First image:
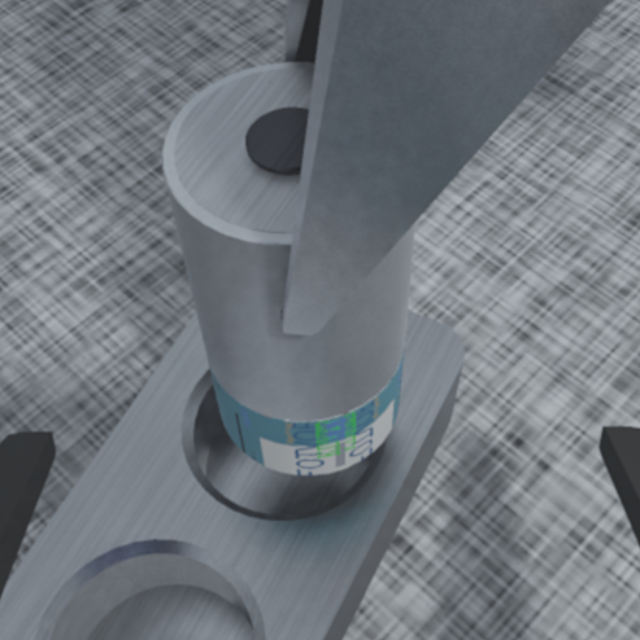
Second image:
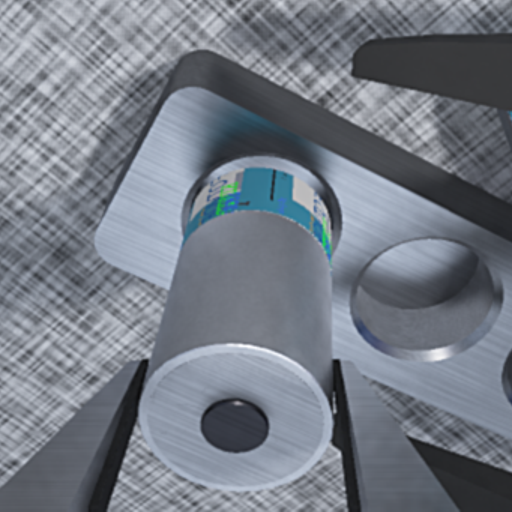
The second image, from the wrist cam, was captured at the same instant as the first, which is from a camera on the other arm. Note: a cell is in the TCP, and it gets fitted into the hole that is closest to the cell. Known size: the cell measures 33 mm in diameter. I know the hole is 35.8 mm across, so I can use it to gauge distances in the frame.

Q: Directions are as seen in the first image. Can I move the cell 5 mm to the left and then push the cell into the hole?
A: No. Tilt the cell's tail end 2° nearer to the camera, pivoting on its tip. Then make that move, and slide it straight in.
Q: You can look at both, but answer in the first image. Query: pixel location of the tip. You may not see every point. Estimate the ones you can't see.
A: (309, 395)
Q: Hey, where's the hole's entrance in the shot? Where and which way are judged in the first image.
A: (284, 423)
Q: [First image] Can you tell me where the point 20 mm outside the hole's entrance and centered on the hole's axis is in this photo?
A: (277, 371)
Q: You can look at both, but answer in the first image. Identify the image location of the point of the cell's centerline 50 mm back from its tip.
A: (295, 204)
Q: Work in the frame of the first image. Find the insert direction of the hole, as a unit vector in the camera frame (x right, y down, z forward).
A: [0.02, 0.51, 0.86]
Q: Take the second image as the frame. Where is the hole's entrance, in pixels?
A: (261, 224)
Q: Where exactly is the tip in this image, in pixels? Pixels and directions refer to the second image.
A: (259, 229)
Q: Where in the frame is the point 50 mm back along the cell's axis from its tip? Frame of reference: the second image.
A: (240, 377)
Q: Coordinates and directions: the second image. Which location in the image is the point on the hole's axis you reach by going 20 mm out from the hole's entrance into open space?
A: (259, 271)
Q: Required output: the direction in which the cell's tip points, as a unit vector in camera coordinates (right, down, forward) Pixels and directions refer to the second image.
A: [0.04, -0.45, 0.89]
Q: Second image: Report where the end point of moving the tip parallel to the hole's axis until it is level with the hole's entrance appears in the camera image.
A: (260, 206)
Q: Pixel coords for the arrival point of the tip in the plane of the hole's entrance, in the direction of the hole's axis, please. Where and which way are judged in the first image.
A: (311, 421)
